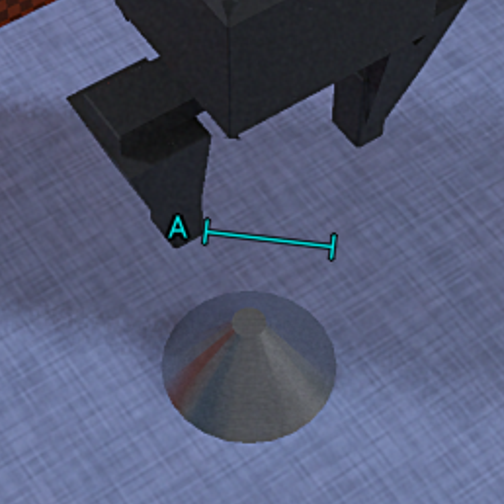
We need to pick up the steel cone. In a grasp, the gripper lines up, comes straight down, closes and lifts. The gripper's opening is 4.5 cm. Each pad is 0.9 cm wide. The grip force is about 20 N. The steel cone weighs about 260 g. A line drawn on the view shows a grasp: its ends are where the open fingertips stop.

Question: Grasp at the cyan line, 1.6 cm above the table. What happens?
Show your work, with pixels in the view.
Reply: Open fingertips: [205, 231] and [332, 246]
Way in: clear.
Between the pads: nothing. They close 2.1 cm to the side of it.
Answer: The fingers miss it, and close on air.
